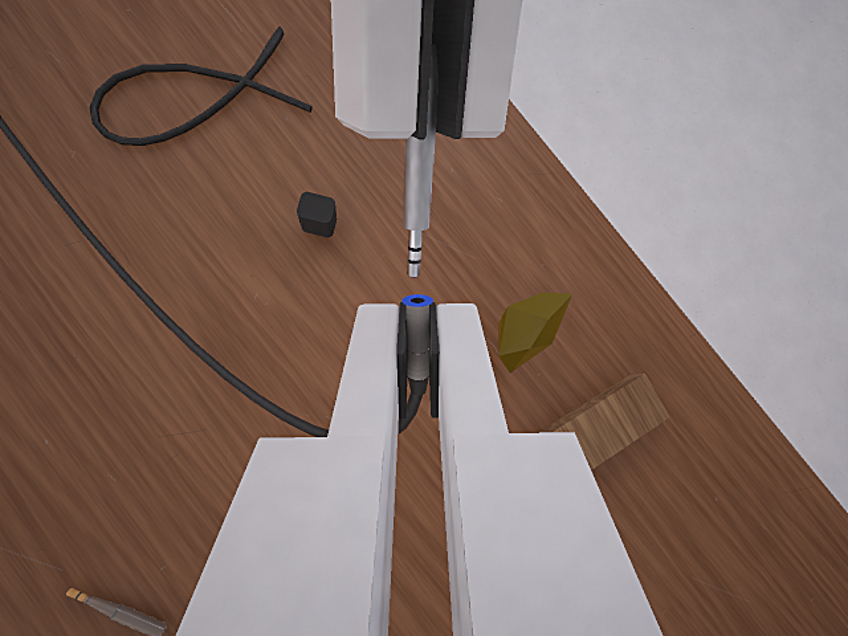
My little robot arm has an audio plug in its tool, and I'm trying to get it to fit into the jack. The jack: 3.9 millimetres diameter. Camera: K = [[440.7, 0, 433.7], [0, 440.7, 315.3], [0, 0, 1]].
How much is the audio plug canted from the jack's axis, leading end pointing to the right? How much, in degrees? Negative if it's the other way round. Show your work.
Leading end at (413, 275)
30 mm back along its center line: (419, 160)
If it were straight, that would be at (411, 158)
The difference has a component of 7.4 px to the right
At about 4.18 px/mm, that's 7.4 / 4.18 = 1.8 mm
Its tail end leans asin(1.8 / 30) = 3° that way, so its leading end points to the left
=> -3
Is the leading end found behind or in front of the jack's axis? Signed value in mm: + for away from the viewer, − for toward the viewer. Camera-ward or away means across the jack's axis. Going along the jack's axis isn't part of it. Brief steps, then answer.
Leading end at (413, 275), jack at (417, 300)
Gap along the axis ≈ 6.8 mm
Pushed straight in, it lands at (413, 298)
Its miss has a component of 1.8 px away from the viewer
Scale that way ≈ 1.43 px/mm
Offset = 1.8 / 1.43 = 1.3 mm
=> 1.3
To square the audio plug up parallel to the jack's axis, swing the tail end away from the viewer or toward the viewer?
Away
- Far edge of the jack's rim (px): (417, 297)
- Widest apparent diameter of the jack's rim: 14 px
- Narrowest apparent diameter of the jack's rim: 6 px
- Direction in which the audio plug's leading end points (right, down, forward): [-0.07, 0.86, 0.51]
